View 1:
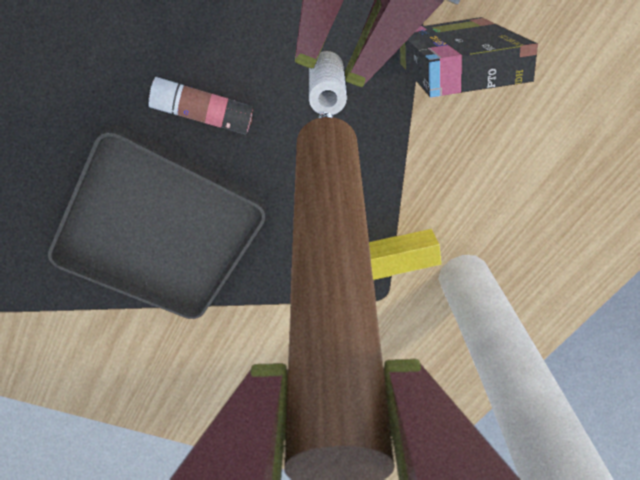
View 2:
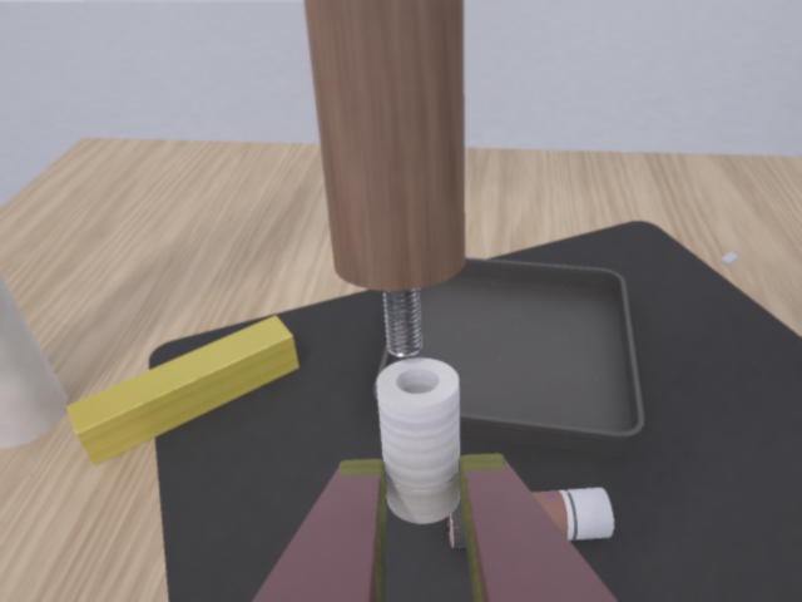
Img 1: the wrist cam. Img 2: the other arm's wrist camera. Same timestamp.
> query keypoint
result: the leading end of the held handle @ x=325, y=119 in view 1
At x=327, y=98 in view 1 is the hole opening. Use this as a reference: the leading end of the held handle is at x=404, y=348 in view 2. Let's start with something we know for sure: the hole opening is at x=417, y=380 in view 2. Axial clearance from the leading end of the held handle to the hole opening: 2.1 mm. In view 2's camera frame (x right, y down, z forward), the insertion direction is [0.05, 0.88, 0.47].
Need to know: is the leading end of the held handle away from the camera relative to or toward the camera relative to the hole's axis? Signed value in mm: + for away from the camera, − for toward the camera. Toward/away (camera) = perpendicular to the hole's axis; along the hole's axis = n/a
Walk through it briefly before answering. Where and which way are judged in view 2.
View 2: tip at x=404, y=348, hole at x=417, y=380
View 1: tip at x=325, y=119, hole at x=327, y=98
Let g be the gap along the axis, d the offset away from view 2's camera, and s the offset to the right in view 2
s ≈ -1.8 mm
In view 2 it looks 5.6 mm out along the axis: 0.81 g + 0.58 d + 0.01 s = 5.6
In view 1 it looks 7.1 mm out along the axis: 0.47 g + 0.8 d - 0.36 s = 7.1
Solving: g = 2.0 mm, d = 6.9 mm
Answer: 6.9

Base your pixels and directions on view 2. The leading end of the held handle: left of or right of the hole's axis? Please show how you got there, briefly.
Tip at x=404, y=348, hole at x=417, y=380
Gap along the axis ≈ 2.1 mm
Pushed straight in, it lands at x=405, y=358
Its miss has a component of 11.0 px left
Scale that way ≈ 6.01 px/mm
Offset = 11.0 / 6.01 = 1.8 mm
Answer: left

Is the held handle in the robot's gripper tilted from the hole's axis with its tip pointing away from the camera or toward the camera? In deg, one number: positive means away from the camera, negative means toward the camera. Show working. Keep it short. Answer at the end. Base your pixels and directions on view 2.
Tip at x=404, y=348
50 mm back along its center line: x=385, y=26
If it were straight, that would be at x=385, y=26
The difference has a component of 0.0 px away from the camera
At about 0.61 px/mm, that's 0.0 / 0.61 = 0.0 mm
Its rear end leans asin(0.0 / 50) = 0° that way
Answer: 0
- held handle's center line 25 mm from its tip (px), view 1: x=327, y=158
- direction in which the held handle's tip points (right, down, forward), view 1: [-0.01, -0.70, 0.72]
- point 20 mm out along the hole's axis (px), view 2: x=412, y=268
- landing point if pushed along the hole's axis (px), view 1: x=325, y=116
